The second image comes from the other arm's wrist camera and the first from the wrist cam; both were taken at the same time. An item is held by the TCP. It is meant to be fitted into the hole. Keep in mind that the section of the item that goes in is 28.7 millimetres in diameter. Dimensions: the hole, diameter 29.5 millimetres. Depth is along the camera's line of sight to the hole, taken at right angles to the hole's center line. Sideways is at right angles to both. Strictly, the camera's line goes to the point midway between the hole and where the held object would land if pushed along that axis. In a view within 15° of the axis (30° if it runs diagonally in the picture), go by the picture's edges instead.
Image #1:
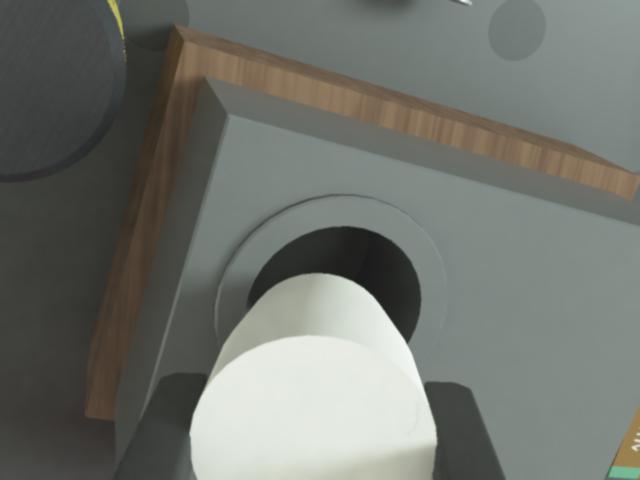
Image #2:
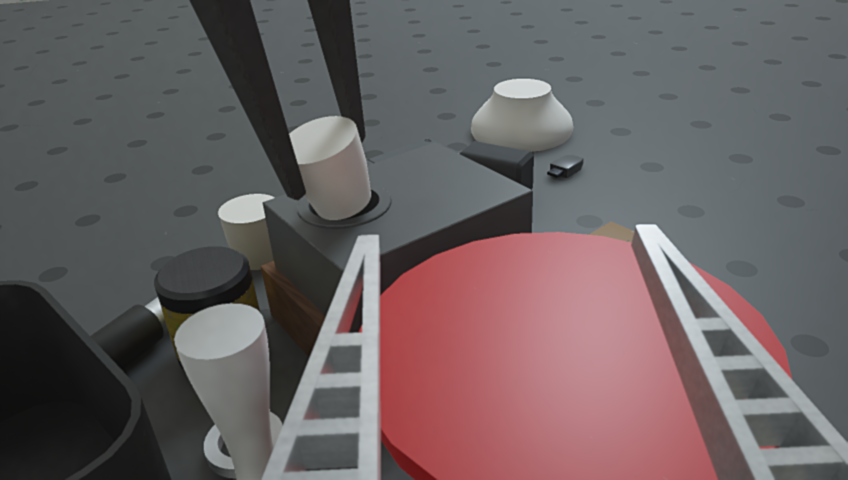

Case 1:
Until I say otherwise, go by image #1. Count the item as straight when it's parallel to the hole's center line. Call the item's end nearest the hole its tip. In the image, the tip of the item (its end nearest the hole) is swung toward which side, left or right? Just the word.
right
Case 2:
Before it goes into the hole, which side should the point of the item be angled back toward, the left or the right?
It should be angled back toward the left.
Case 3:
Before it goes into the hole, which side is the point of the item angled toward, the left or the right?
It's angled toward the right.
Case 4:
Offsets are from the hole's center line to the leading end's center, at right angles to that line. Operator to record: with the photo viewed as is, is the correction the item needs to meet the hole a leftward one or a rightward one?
Rightward
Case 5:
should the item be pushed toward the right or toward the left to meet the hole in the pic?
toward the right
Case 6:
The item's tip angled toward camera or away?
away
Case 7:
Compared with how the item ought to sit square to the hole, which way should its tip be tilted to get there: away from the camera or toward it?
Toward it
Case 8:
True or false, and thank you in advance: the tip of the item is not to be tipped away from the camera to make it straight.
True
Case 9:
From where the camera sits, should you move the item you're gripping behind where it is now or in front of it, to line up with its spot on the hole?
In front
